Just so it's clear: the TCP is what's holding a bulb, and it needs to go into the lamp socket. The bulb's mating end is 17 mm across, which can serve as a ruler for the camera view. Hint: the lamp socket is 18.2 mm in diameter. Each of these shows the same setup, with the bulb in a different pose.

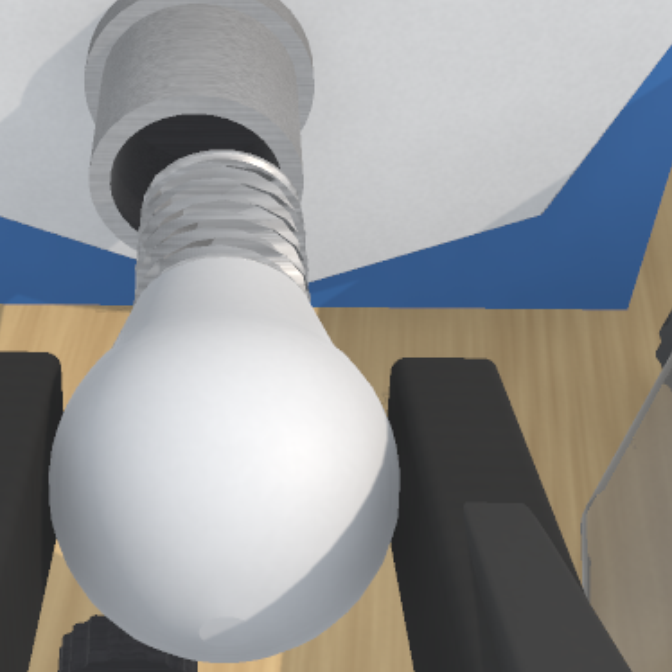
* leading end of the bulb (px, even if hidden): [221, 211]
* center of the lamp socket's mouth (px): [196, 185]
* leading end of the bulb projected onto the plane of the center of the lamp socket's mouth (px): [221, 186]
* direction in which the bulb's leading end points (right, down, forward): [-0.01, -0.67, 0.74]

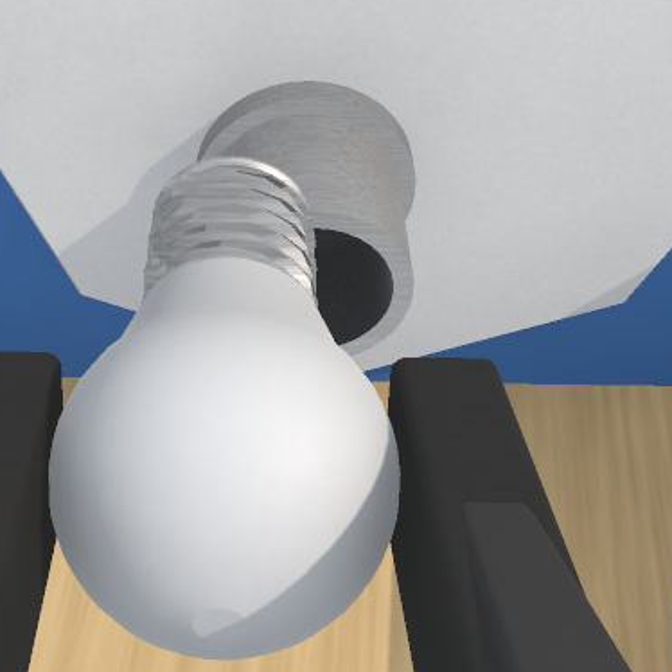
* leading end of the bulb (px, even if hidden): [232, 218]
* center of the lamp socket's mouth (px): [310, 291]
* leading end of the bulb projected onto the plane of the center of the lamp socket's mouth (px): [232, 210]
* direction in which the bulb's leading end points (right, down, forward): [0.02, -0.65, 0.76]

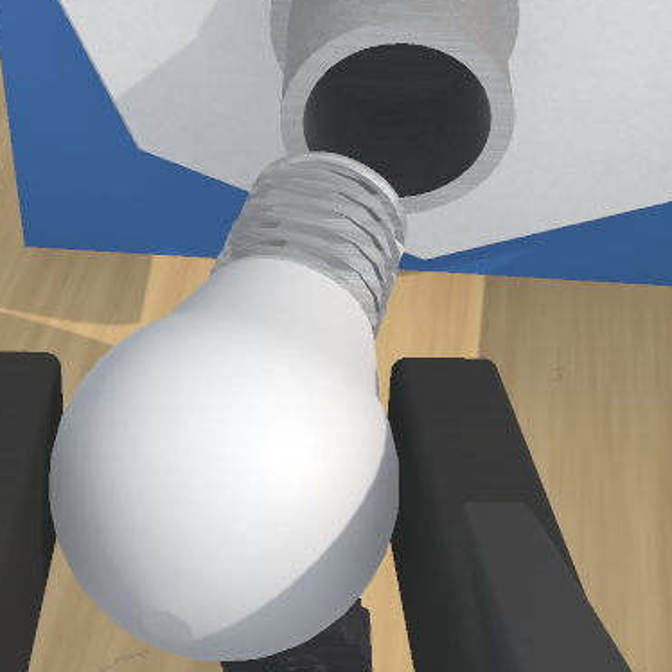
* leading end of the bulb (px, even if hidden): [329, 214]
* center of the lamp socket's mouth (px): [396, 124]
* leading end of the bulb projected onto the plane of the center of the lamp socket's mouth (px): [329, 202]
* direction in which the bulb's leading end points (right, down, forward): [0.30, -0.66, 0.69]

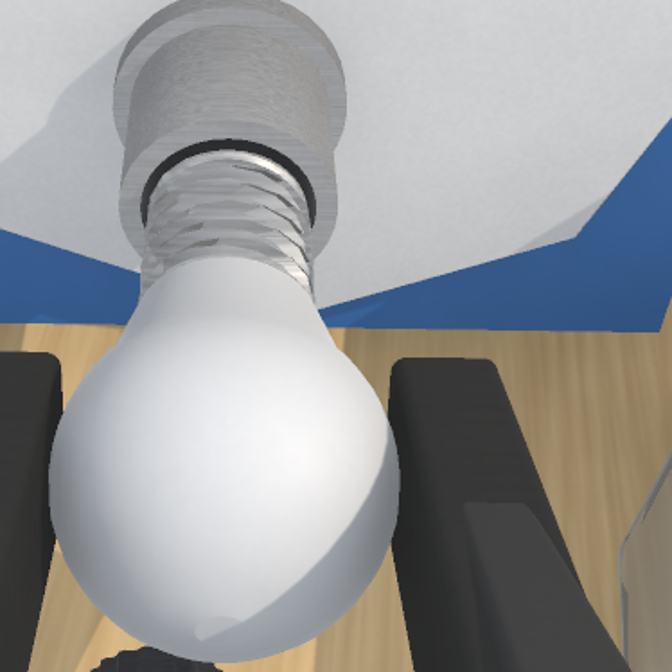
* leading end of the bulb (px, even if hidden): [228, 211]
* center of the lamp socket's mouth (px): [228, 210]
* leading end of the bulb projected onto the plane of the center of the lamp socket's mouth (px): [228, 210]
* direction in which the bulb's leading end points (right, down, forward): [0.01, -0.67, 0.74]

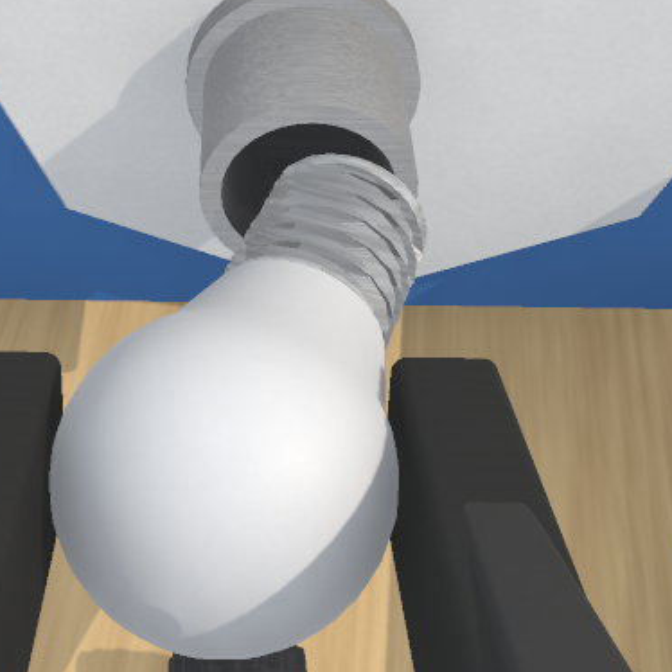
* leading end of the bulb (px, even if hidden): [349, 217]
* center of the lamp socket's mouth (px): [308, 194]
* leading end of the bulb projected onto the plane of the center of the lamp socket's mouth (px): [347, 194]
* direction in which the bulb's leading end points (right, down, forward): [0.36, -0.65, 0.67]

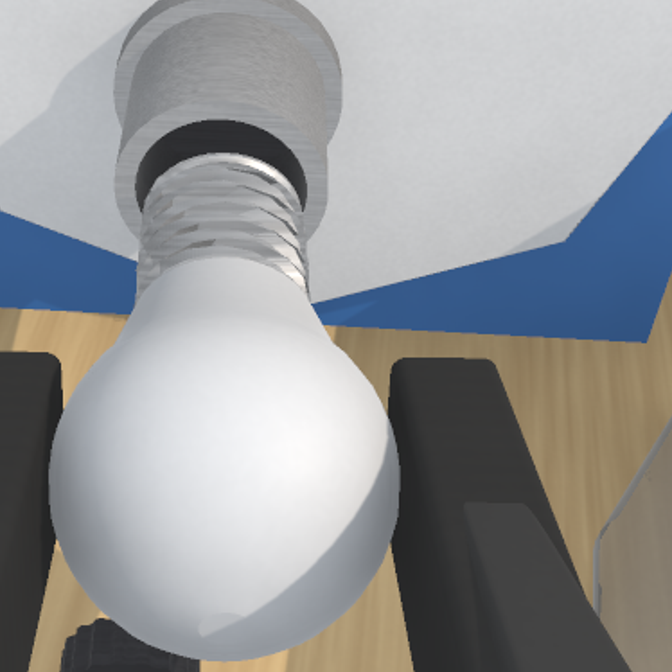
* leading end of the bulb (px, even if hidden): [222, 215]
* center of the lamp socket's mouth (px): [221, 192]
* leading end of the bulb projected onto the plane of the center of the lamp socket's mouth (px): [223, 194]
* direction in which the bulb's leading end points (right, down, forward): [-0.01, -0.66, 0.75]

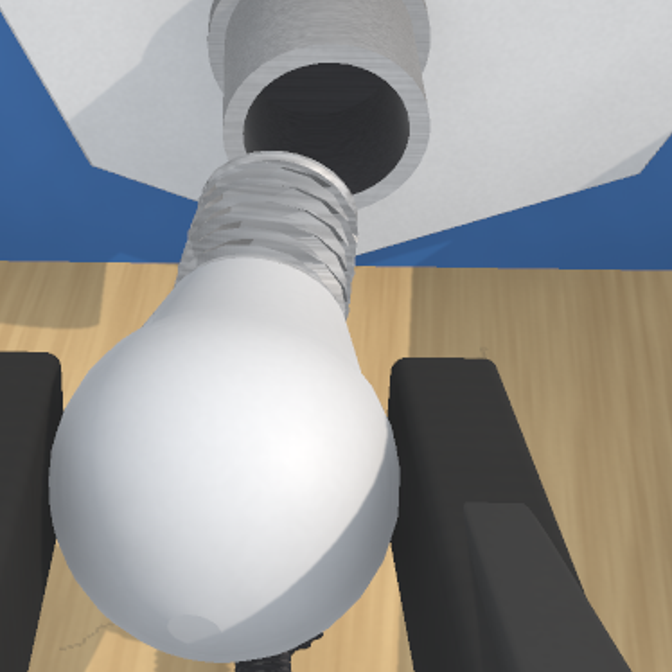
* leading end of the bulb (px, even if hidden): [278, 212]
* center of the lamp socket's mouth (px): [326, 134]
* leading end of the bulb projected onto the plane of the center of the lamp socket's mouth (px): [276, 143]
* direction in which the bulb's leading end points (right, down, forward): [0.15, -0.67, 0.73]

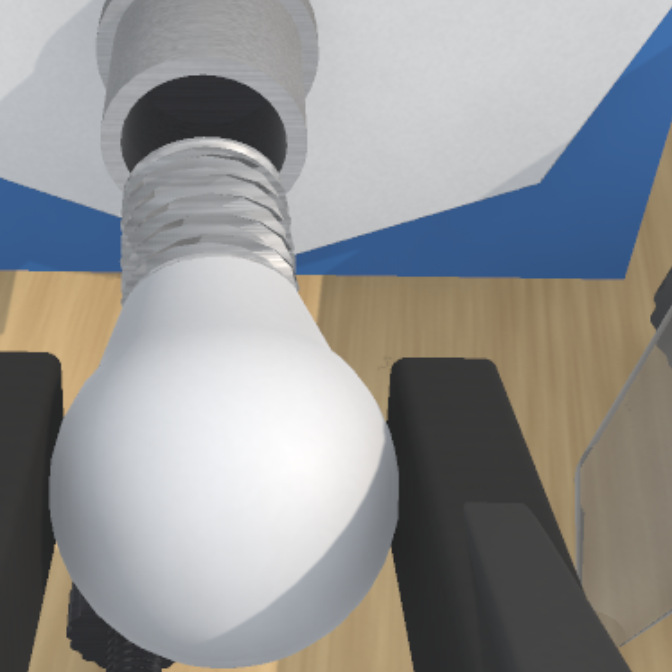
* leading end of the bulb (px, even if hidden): [203, 195]
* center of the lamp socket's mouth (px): [203, 145]
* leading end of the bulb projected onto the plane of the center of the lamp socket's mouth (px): [205, 132]
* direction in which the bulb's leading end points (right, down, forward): [-0.06, -0.73, 0.68]
